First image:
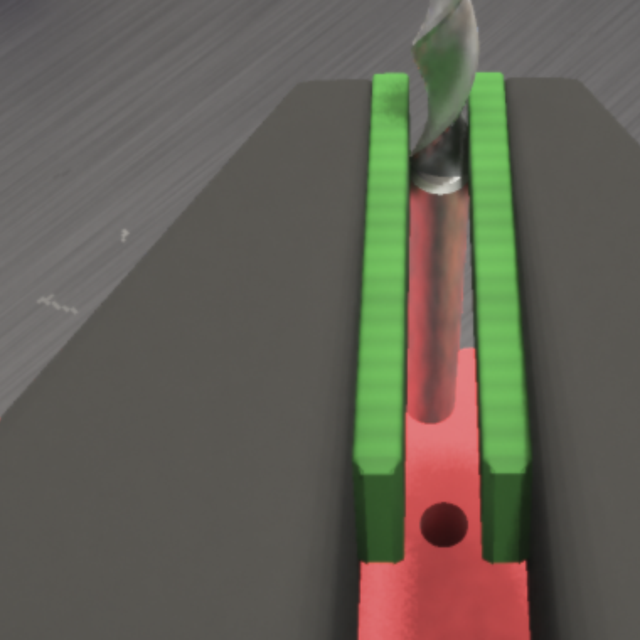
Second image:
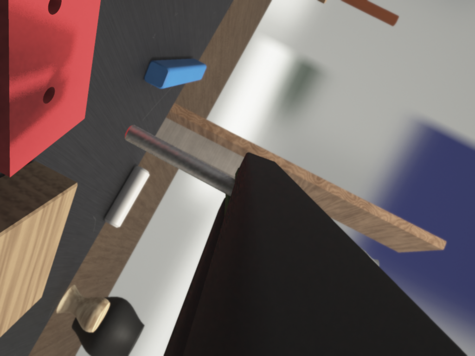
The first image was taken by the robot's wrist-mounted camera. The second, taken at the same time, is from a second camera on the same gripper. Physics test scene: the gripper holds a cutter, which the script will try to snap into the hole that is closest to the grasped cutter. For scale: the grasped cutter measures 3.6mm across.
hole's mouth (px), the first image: [443, 524]
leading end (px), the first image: [429, 404]
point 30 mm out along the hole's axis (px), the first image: [441, 313]
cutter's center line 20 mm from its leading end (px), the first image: [437, 231]
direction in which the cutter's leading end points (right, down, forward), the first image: [-0.01, 0.67, 0.74]
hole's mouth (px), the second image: [49, 95]
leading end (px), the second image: [128, 131]
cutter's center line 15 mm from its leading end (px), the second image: [192, 166]
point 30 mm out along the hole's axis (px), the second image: [176, 160]
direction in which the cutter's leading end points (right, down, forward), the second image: [-0.88, -0.47, -0.01]
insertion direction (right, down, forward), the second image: [-0.89, -0.46, 0.02]
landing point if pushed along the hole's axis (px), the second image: [49, 91]
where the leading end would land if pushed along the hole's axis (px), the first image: [432, 524]

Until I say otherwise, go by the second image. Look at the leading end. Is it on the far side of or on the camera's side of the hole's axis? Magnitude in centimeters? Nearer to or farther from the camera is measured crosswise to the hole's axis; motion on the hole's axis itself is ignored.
0.04 cm to the camera's side

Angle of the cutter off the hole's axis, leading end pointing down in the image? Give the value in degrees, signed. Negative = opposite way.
-1

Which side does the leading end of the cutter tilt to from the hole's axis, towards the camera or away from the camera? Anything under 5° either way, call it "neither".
neither

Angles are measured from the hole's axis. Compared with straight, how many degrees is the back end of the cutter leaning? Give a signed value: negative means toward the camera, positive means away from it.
+2°

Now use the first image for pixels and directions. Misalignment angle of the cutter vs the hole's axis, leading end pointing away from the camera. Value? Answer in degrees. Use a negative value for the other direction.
-1

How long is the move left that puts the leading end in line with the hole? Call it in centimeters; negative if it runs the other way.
-0.09

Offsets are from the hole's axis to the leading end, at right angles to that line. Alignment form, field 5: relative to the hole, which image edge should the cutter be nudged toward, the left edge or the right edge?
Right edge
